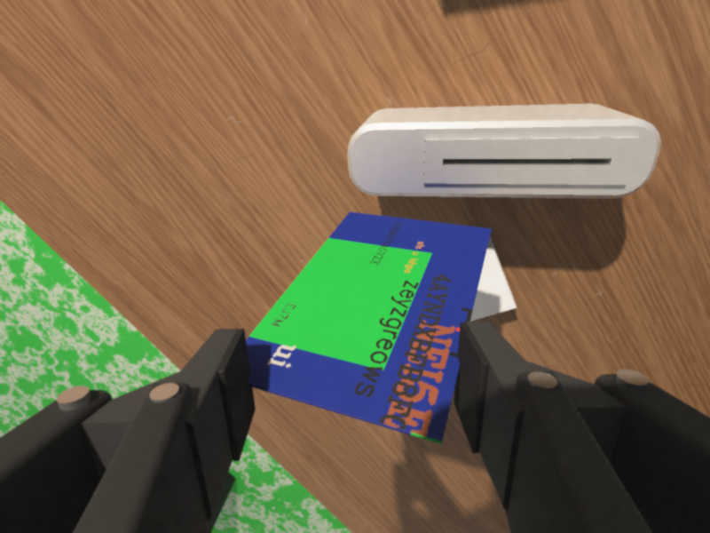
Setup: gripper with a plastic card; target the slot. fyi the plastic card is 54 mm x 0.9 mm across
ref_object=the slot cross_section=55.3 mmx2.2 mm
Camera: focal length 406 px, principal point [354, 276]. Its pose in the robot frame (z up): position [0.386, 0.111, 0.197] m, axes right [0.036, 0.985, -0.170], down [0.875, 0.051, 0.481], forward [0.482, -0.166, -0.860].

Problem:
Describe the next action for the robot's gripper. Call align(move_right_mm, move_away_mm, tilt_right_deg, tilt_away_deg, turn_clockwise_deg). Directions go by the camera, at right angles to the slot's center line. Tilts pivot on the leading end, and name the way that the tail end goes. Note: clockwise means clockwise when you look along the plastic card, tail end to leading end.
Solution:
align(40.6, -8.4, 14, -4, 0)

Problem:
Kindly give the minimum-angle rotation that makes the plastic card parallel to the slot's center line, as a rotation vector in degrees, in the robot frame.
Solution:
[-12, -8, 0]

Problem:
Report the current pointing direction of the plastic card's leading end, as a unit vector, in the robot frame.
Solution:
[-0.14, 0.21, -0.97]

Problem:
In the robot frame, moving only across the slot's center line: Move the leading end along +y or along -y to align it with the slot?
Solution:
+y

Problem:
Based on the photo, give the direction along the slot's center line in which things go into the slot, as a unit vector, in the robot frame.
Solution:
[0.00, 0.00, -1.00]
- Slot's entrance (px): [524, 162]
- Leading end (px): [416, 220]
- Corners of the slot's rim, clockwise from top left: [443, 159], [611, 158], [609, 165], [443, 165]
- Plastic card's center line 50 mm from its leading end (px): [372, 304]
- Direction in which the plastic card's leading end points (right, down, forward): [0.36, -0.57, 0.73]
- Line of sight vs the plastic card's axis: 32 degrees
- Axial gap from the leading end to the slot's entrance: 5.7 mm
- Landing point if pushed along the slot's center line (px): [417, 215]
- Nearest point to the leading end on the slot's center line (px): [527, 166]
